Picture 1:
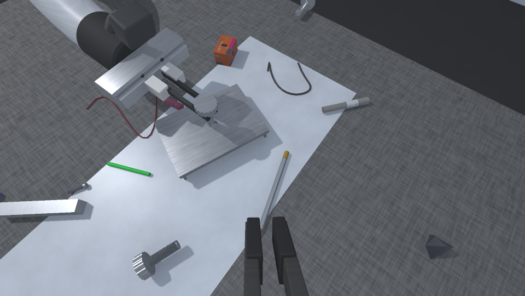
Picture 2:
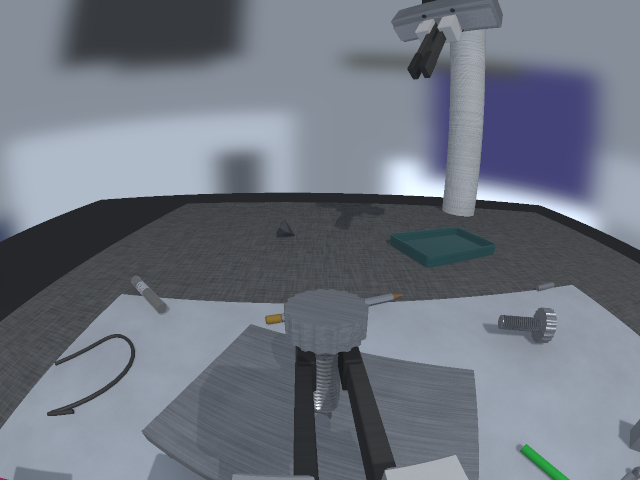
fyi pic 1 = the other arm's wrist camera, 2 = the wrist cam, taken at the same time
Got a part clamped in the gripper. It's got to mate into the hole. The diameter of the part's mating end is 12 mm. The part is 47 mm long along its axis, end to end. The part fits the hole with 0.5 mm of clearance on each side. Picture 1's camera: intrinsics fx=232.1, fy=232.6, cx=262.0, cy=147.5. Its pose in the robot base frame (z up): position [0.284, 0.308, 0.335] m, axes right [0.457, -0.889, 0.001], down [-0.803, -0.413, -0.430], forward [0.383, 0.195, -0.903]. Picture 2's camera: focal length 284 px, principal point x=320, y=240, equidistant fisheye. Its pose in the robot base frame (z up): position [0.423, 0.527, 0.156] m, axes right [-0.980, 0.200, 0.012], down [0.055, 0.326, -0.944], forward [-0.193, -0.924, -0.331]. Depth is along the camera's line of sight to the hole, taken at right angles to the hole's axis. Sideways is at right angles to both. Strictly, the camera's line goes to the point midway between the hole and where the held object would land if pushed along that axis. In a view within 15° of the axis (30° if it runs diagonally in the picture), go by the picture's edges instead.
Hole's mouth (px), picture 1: x=213, y=124
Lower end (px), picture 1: x=209, y=121
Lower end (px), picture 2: x=324, y=403
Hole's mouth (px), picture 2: x=317, y=414
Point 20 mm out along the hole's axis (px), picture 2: x=317, y=386
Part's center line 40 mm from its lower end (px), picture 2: x=326, y=323
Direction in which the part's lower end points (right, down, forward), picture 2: [0.00, 0.97, 0.23]
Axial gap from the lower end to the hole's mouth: 10 mm
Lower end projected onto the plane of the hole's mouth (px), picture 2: x=324, y=416
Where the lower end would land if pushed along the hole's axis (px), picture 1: x=211, y=125
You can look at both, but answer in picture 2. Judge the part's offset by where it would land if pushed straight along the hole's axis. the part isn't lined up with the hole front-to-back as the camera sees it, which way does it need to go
back, away from the camera
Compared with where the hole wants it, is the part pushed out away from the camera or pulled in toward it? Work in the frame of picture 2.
Pulled in
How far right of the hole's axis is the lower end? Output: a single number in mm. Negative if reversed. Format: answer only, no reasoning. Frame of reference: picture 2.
3
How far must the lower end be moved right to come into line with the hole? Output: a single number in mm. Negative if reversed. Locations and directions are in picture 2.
-3
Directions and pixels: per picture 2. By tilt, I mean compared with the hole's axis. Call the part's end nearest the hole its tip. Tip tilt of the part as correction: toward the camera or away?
As correction, the tip should be tilted 6.3° away from the camera.
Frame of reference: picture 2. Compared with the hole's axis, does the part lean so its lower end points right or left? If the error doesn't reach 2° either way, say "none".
none
